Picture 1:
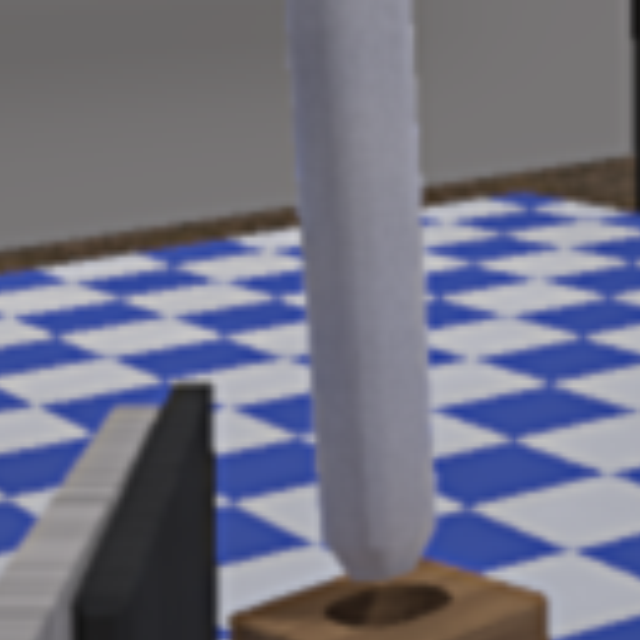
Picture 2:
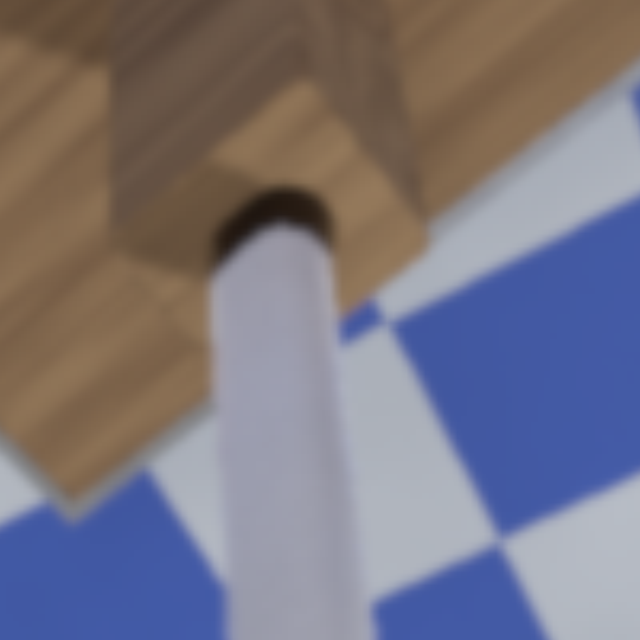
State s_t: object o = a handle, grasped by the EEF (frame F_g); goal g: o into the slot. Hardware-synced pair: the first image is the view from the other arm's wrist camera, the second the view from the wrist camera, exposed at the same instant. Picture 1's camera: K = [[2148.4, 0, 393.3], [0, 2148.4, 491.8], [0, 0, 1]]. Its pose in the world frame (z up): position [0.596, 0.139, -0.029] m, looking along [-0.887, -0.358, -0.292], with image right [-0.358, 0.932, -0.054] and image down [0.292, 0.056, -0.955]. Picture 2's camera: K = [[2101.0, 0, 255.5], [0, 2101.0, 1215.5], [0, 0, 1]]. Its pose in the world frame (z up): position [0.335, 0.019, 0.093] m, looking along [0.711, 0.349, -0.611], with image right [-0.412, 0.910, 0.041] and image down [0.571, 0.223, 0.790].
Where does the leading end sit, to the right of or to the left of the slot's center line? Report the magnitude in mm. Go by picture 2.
0 mm

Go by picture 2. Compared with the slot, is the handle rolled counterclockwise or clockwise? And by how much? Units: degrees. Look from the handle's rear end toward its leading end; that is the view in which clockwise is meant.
0 degrees

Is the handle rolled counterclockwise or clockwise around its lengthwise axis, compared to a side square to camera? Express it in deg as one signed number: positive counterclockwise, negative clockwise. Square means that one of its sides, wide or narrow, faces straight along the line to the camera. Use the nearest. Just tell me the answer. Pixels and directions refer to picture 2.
34
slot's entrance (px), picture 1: x=388, y=604
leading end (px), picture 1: x=381, y=569
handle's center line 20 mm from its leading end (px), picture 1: x=369, y=360
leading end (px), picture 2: x=268, y=261
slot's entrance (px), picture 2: x=271, y=246
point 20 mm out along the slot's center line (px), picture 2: x=281, y=363
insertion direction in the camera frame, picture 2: [-0.04, -0.79, 0.61]
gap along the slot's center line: 3 mm
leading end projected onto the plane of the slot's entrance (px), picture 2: x=266, y=243
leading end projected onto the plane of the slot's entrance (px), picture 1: x=383, y=603
